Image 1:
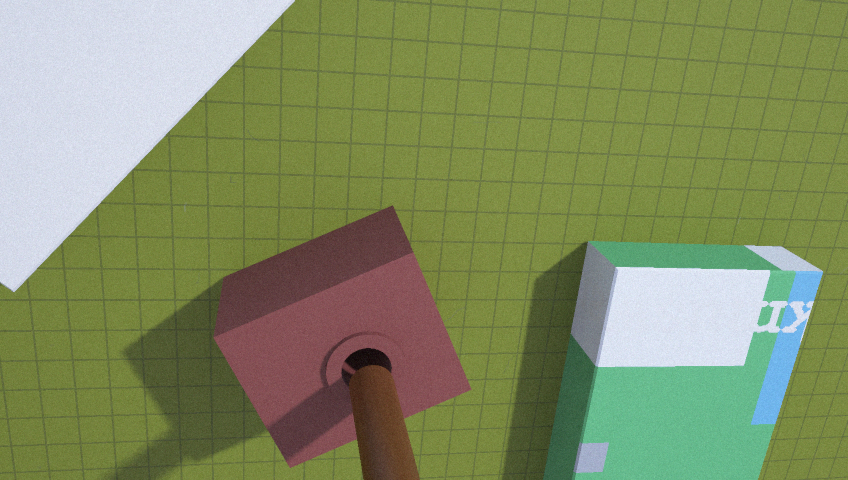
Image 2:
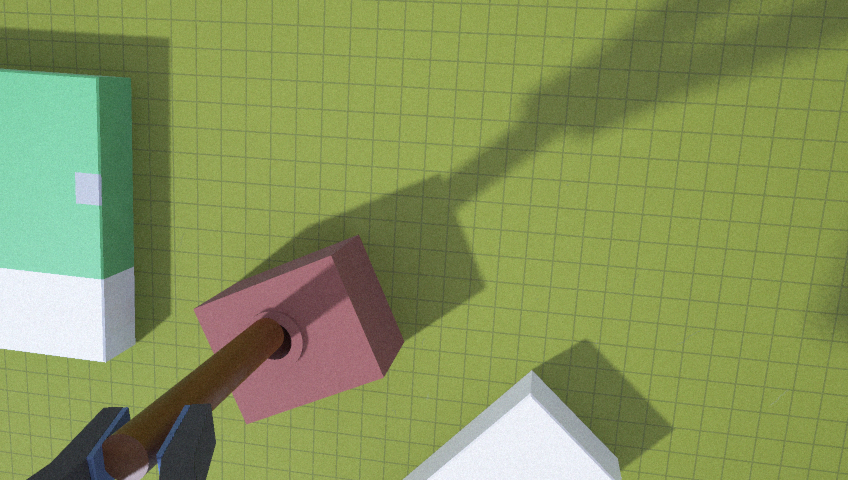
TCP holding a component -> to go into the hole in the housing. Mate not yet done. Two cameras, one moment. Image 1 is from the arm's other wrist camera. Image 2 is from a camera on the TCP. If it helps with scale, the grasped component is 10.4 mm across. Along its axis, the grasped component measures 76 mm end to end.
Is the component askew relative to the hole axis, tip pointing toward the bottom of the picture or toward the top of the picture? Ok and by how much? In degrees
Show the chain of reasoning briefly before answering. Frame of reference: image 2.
Tip at (267, 334)
50 mm back along its center line: (186, 404)
If it were straight, that would be at (186, 404)
The difference has a component of 0.0 px toward the top of the picture
At about 4.09 px/mm, that's 0.0 / 4.09 = 0.0 mm
Its rear end leans asin(0.0 / 50) = 0° that way
So: 0°
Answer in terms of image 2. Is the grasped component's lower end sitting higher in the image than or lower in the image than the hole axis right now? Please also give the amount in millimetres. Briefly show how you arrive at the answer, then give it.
Tip at (267, 334), hole at (272, 341)
Gap along the axis ≈ 2.0 mm
Pushed straight in, it lands at (269, 332)
Its miss has a component of 8.5 px toward the top of the picture
Scale that way ≈ 3.21 px/mm
Offset = 8.5 / 3.21 = 2.6 mm
So: higher, 2.6 mm
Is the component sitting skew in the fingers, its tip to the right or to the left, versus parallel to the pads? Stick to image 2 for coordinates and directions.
right
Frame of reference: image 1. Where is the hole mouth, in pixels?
(366, 370)
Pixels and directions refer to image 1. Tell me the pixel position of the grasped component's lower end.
(371, 384)
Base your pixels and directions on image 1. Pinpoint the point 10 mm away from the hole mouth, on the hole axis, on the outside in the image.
(371, 394)
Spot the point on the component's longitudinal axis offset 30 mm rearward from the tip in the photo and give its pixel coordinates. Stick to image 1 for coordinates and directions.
(389, 470)
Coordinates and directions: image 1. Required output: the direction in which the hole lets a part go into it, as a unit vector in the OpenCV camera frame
[-0.18, -0.36, 0.91]
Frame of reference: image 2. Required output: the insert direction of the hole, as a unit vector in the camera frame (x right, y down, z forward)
[0.16, -0.20, 0.97]
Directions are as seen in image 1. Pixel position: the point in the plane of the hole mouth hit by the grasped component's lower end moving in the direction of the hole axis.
(370, 380)
